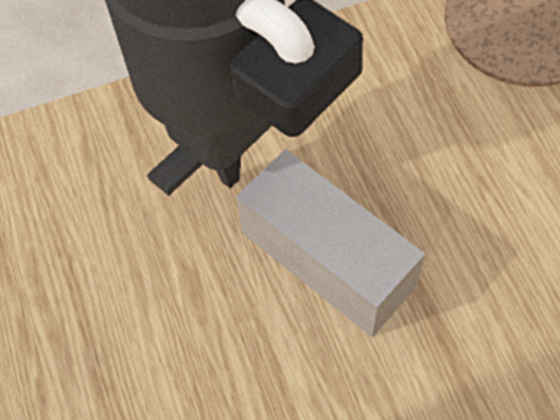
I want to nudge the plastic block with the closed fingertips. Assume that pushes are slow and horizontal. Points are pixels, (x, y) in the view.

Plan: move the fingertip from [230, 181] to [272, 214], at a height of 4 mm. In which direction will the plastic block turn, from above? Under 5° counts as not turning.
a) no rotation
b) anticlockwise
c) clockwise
a

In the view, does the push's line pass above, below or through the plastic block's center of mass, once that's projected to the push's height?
Through it

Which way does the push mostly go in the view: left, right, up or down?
right
